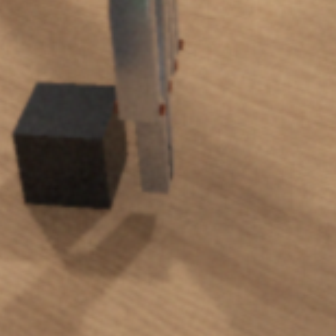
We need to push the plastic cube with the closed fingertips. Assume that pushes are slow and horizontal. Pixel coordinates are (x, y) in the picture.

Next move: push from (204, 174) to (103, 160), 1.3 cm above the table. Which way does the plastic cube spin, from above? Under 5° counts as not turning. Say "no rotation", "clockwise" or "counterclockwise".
no rotation
